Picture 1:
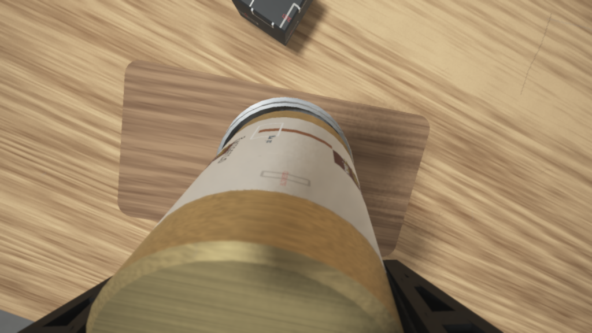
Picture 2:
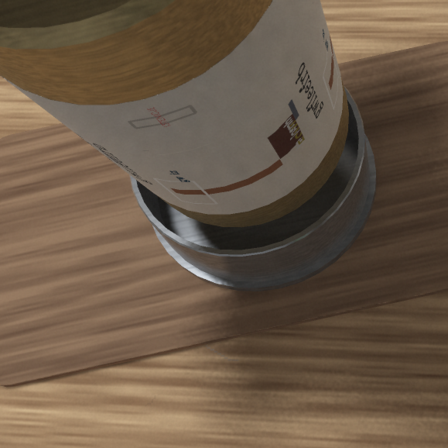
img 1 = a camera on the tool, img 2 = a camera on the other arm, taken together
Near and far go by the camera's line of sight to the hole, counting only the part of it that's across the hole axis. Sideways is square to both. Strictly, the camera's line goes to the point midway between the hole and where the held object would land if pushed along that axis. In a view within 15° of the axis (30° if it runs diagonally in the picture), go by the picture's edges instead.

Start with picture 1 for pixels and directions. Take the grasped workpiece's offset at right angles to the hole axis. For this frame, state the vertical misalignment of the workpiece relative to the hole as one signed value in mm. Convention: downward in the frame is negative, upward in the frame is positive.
+1.9 mm
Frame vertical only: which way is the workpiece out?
Toward the top
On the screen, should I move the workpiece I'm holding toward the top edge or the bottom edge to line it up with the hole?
bottom
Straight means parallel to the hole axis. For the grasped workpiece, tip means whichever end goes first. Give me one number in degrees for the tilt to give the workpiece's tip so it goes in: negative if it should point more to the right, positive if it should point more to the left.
+5.2°
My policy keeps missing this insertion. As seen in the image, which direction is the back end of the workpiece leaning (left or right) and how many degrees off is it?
Left, 5.2 degrees
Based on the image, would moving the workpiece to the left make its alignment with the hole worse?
No
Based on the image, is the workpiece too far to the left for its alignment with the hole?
No
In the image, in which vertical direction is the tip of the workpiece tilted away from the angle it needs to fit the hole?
Up
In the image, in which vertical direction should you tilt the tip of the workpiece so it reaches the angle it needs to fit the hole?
Down
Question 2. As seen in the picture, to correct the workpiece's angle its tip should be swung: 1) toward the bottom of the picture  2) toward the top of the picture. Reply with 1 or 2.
1
